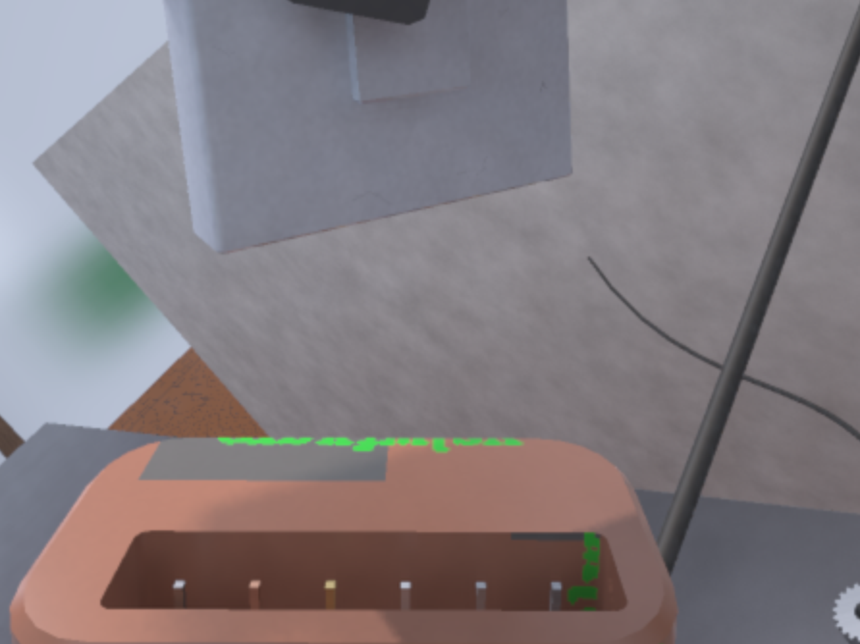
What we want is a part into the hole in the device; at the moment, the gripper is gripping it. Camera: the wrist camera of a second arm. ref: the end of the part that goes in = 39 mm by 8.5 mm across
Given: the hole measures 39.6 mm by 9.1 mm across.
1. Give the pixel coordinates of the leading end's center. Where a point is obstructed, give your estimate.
(397, 202)

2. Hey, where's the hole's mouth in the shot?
(367, 568)

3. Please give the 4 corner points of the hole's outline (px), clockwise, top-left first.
(137, 530), (605, 532), (630, 611), (95, 609)

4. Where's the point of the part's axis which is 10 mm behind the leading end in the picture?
(389, 104)

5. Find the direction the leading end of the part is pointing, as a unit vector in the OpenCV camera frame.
[0.07, 0.97, 0.22]

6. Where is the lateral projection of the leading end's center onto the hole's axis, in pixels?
(365, 281)

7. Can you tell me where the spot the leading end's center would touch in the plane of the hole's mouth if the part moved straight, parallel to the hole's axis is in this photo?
(397, 421)

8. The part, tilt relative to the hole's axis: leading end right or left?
right

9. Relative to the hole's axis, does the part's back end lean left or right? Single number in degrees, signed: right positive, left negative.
-4

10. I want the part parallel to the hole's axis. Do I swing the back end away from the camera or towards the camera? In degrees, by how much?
1 deg away

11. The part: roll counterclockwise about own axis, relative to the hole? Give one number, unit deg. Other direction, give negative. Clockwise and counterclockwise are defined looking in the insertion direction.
+30

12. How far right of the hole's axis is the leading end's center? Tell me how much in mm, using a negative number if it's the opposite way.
+2.8

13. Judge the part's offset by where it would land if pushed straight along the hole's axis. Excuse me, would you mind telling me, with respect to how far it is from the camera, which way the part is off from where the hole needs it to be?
Too far from the camera
